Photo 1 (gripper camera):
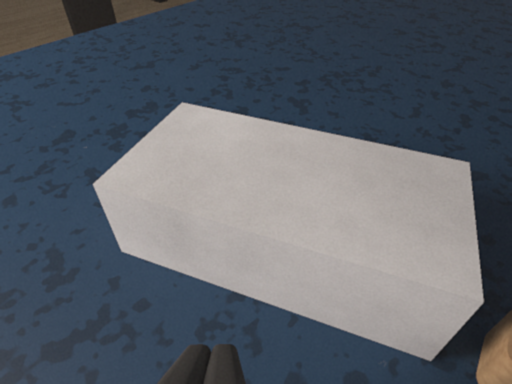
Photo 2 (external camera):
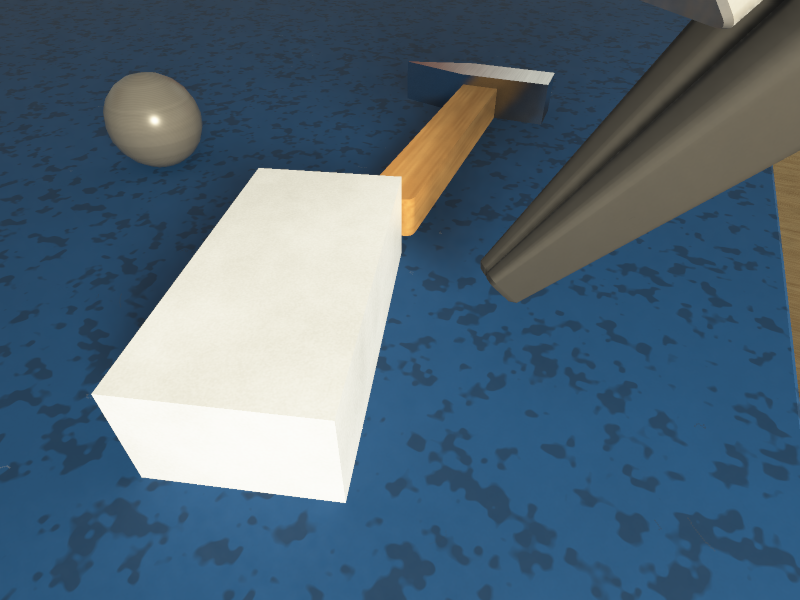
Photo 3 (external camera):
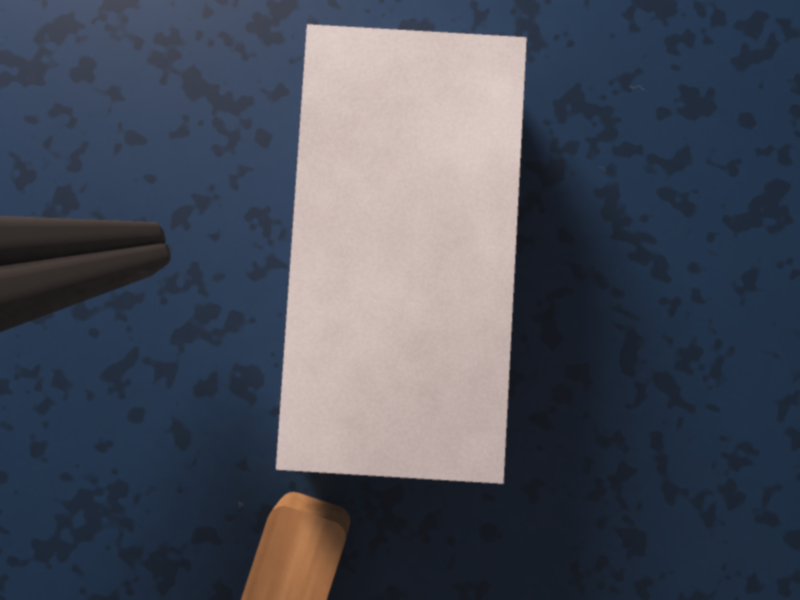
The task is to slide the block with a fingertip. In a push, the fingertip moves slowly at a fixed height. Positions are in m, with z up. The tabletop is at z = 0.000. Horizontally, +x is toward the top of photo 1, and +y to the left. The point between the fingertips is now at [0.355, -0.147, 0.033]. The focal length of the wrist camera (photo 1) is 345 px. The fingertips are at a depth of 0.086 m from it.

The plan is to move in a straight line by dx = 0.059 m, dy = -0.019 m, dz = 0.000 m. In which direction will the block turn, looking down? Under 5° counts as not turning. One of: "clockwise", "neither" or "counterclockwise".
neither

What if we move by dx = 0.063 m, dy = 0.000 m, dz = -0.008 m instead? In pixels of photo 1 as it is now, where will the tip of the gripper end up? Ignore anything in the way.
[228, 211]

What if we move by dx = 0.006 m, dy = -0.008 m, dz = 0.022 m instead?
[241, 308]

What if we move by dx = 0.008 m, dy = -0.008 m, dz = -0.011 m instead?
[247, 358]

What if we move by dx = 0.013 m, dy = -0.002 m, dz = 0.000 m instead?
[223, 325]

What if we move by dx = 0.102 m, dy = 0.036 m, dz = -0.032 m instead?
[166, 188]
